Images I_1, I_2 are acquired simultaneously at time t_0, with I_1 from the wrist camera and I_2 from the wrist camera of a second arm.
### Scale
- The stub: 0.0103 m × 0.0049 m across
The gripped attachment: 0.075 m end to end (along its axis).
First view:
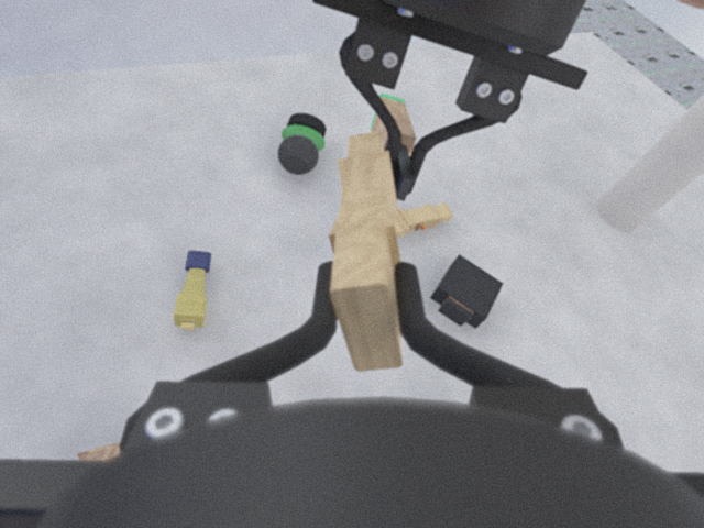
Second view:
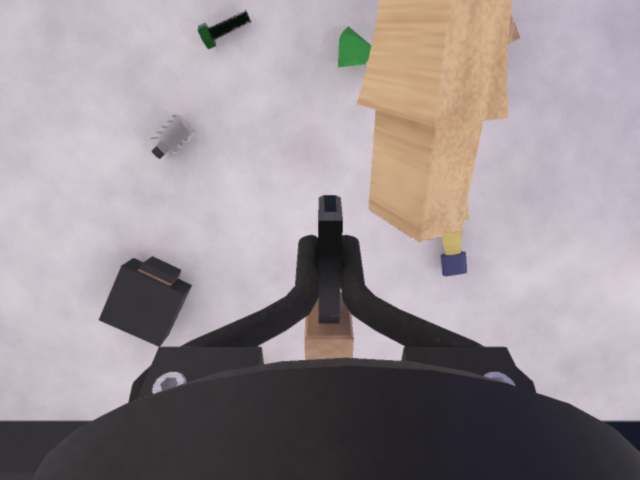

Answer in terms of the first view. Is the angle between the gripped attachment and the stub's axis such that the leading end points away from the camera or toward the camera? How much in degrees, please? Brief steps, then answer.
Leading end at [368, 155]
50 mm back along its center line: [368, 251]
If it were straight, that would be at [376, 239]
The difference has a component of 11.0 px away from the camera
At about 3.54 px/mm, that's 11.0 / 3.54 = 3.1 mm
Its rear end leans asin(3.1 / 50) = 4° that way, so its leading end points toward the camera
Answer: toward, 4 degrees

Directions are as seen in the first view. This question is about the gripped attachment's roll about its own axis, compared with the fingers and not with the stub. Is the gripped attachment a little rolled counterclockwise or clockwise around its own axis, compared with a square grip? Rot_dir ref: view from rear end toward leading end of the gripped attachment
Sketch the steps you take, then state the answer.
Across its leading end, its midline runs from [353, 157] to [384, 152]
Square in the fingers, that would run from [353, 155] to [384, 155]
So it's rolled about 11° counterclockwise
Answer: counterclockwise

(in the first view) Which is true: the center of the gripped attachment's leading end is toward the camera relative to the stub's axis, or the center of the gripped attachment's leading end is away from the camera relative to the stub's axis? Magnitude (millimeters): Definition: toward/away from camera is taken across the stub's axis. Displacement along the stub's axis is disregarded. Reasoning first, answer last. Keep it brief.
The first view: leading end at [368, 155], stub at [403, 188]
The second view: leading end at [412, 219], stub at [330, 203]
Let g be the gap along the axis, d the offset away from the first view's camera, and s the offset to the right in the first view
s ≈ -9.6 mm
In the first view it looks -13.1 mm out along the axis: 0.46 g + 0.89 d + 0.06 s = -13.1
In the second view it looks -2.9 mm out along the axis: 0.89 g + 0.4 d - 0.22 s = -2.9
Solving: g = 0.9 mm, d = -14.5 mm
Answer: toward, 14.5 mm

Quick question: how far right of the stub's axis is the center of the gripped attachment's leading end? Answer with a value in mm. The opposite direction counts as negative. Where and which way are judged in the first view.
-9.6

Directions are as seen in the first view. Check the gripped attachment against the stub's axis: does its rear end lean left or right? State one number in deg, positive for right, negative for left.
-3

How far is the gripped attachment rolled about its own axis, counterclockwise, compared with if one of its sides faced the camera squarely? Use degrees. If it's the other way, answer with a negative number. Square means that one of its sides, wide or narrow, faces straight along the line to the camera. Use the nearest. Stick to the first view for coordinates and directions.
10

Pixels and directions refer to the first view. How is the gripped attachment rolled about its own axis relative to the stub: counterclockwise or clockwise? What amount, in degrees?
counterclockwise, 27 degrees

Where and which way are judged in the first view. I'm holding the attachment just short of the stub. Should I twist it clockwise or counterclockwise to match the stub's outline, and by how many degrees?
Clockwise, 27 degrees.

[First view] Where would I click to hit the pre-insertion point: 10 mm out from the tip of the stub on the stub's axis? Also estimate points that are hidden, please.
[406, 202]

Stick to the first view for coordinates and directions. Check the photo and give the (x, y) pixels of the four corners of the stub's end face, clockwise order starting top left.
[403, 177], [410, 179], [402, 199], [396, 197]

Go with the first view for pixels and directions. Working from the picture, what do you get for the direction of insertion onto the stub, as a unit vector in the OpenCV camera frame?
[0.00, -0.59, 0.81]

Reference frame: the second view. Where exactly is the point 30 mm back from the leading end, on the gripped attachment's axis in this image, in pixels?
[436, 40]

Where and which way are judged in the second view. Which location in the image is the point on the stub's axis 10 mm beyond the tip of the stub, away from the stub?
[330, 156]

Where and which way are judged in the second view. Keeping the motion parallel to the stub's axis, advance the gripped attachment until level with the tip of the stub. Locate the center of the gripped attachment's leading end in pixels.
[411, 223]

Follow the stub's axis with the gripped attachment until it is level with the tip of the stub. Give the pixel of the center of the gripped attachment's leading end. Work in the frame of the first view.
[368, 154]

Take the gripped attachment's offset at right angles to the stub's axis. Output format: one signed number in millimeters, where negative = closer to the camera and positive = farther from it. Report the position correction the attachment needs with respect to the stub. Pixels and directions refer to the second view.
6.3

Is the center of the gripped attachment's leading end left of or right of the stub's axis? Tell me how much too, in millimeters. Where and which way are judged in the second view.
right, 16.2 mm

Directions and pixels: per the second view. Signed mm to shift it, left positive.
16.2 mm
